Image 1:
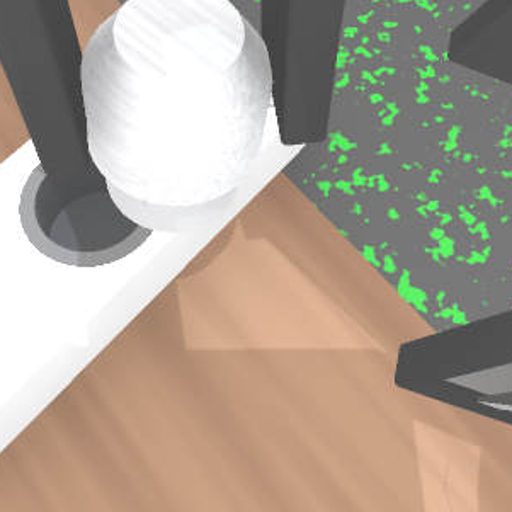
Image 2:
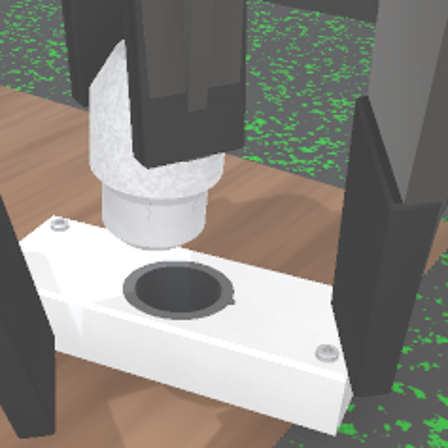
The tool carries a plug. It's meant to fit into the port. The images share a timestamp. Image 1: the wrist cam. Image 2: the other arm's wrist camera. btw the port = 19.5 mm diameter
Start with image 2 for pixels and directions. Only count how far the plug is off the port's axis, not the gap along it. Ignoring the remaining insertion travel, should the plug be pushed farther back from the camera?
Yes.

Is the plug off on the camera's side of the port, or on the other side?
the camera's side
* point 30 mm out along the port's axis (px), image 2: (183, 162)

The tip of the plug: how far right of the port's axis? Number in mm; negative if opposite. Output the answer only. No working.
-5

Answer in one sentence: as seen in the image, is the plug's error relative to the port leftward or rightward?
Its error is leftward.
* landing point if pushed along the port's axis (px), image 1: (181, 258)
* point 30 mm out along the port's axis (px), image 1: (63, 98)
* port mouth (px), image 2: (178, 288)
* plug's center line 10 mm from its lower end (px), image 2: (155, 184)
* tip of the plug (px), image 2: (153, 231)
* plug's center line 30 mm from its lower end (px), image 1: (178, 53)
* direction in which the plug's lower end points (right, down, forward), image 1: [-0.03, 0.60, 0.80]

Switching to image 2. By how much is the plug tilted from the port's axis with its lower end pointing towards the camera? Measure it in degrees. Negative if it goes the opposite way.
-5
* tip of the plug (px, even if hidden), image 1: (172, 183)
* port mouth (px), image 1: (90, 200)
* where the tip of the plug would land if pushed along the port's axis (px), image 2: (151, 335)
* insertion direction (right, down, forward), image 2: [-0.05, 0.81, 0.59]

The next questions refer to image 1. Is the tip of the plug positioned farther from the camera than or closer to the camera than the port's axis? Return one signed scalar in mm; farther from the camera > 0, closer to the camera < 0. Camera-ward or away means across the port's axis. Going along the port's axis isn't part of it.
-14

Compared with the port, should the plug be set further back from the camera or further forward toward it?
Further back
